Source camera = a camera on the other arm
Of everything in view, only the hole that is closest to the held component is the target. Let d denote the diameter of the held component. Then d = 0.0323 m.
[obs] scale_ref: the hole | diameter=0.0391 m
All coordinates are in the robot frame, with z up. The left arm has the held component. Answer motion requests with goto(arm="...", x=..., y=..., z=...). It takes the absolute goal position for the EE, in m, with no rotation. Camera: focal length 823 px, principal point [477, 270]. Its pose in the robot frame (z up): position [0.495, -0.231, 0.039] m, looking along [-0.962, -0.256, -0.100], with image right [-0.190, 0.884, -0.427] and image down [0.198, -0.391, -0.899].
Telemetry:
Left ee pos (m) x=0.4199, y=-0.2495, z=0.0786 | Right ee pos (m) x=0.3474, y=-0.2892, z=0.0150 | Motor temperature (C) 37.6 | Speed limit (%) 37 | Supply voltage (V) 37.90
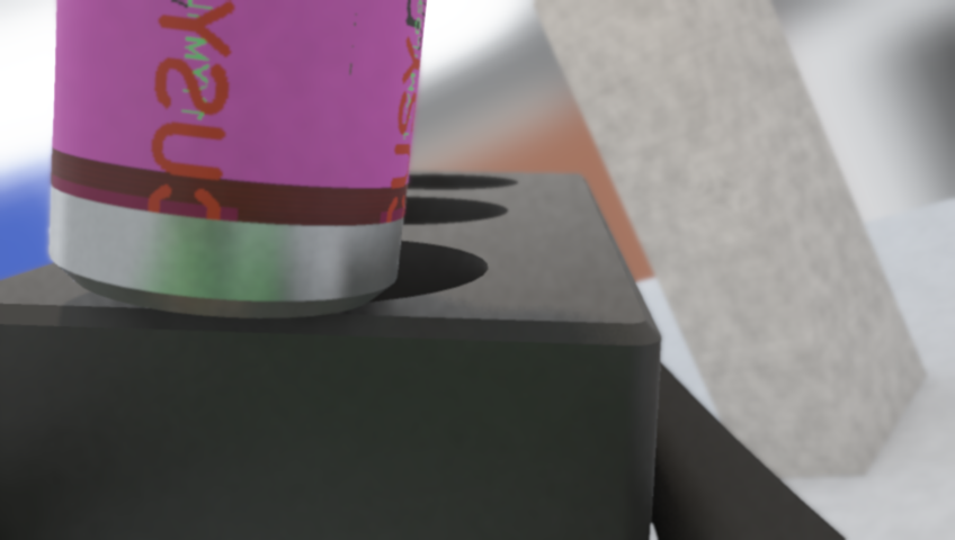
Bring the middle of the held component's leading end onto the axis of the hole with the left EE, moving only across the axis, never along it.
goto(arm="left", x=0.4026, y=-0.2469, z=0.0773)

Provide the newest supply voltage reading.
37.90 V
